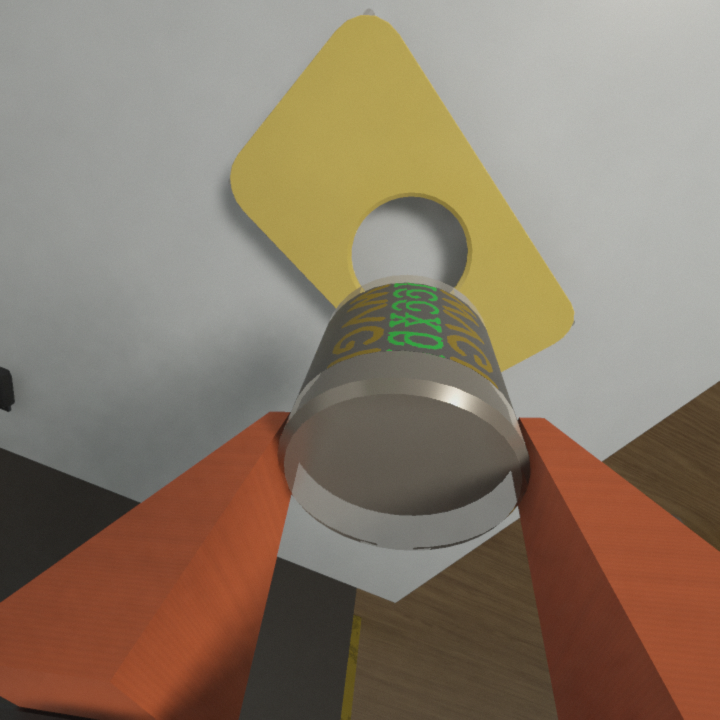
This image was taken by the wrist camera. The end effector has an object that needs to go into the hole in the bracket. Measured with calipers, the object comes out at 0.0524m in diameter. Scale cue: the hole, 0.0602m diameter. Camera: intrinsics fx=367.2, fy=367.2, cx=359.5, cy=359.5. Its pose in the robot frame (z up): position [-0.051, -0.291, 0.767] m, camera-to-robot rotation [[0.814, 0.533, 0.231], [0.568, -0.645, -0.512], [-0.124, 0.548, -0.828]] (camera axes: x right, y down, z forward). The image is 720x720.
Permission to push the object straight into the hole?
Yes. It's lined up and straight, so slide it straight in.

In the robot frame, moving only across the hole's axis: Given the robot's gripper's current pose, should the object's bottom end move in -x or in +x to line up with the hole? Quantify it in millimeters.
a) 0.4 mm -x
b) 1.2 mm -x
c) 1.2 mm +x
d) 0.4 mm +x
b

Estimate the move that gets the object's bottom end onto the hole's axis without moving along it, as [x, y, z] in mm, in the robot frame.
[-1.2, 1.6, 0.0]

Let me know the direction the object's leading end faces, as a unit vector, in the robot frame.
[0.00, 0.00, -1.00]

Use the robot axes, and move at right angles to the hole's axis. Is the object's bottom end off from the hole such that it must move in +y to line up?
Yes

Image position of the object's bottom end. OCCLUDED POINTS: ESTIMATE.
x=404, y=349

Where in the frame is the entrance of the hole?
x=408, y=259

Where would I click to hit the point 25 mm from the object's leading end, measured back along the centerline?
x=402, y=397

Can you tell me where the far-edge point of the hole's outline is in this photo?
x=405, y=312

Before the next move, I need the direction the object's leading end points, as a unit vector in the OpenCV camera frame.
[0.12, -0.55, 0.83]

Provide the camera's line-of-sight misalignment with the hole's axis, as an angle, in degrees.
18.1

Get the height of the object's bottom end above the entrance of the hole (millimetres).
85.5

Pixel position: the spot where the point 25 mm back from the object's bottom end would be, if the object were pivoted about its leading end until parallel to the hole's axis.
x=402, y=397

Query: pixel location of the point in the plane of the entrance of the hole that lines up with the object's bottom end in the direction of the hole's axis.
x=408, y=263
